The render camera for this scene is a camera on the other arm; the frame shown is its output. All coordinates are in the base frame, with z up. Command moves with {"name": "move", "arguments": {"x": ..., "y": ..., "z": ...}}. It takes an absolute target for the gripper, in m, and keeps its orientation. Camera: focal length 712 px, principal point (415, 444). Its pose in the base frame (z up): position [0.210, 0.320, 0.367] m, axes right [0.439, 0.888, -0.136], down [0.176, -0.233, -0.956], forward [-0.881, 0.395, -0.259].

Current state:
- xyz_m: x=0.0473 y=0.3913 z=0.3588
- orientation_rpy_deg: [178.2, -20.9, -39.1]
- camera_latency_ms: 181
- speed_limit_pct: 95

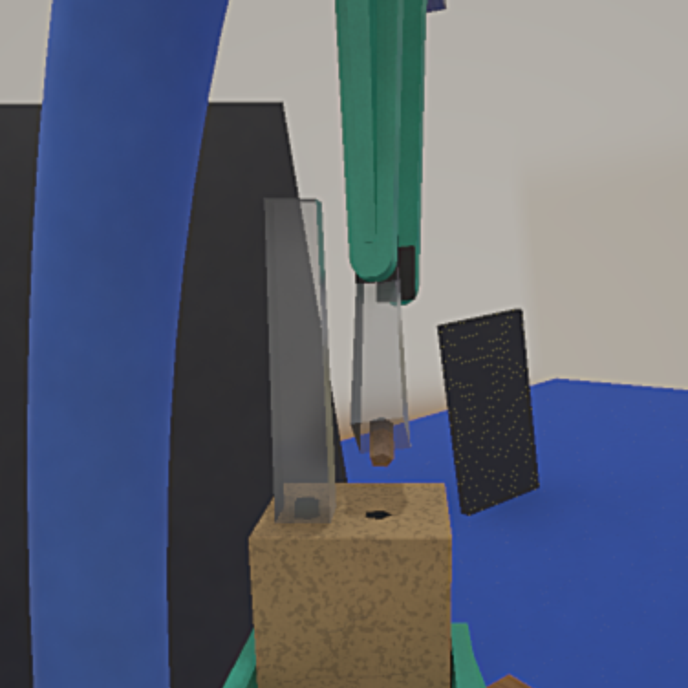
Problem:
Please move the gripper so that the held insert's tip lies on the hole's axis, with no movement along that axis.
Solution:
{"name": "move", "arguments": {"x": 0.0488, "y": 0.3897, "z": 0.3589}}

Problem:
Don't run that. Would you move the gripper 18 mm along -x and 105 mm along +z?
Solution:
{"name": "move", "arguments": {"x": 0.0293, "y": 0.3913, "z": 0.4638}}
